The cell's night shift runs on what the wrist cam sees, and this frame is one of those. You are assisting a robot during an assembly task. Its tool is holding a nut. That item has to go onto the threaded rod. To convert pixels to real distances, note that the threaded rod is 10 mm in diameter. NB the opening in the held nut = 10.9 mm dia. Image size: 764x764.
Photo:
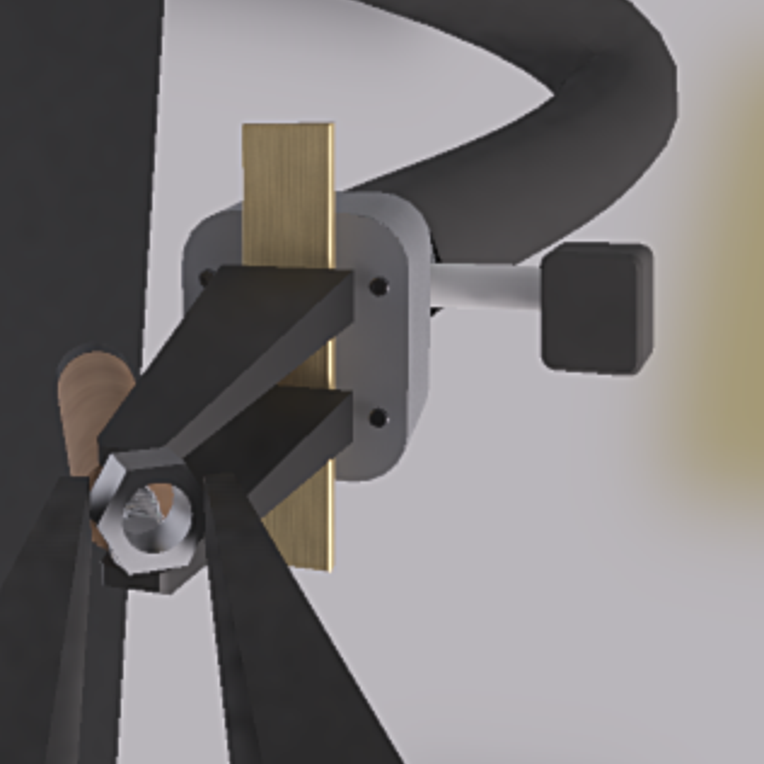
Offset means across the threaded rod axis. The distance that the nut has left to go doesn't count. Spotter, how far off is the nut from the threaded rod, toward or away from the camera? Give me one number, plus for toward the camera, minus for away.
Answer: +7.8 mm
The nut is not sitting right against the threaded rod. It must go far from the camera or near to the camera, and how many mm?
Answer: Far from the camera, by 7.8 mm.
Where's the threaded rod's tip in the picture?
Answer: x=139, y=543
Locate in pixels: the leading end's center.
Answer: x=140, y=499
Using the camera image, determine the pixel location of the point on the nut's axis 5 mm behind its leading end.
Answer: x=150, y=510
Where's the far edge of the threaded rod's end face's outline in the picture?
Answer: x=147, y=570
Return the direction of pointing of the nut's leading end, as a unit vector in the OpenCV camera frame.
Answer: [-0.28, -0.12, 0.95]
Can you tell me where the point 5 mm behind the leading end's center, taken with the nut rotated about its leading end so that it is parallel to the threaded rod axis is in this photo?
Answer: x=144, y=511
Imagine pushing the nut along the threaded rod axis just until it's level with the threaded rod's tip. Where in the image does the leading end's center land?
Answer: x=139, y=494
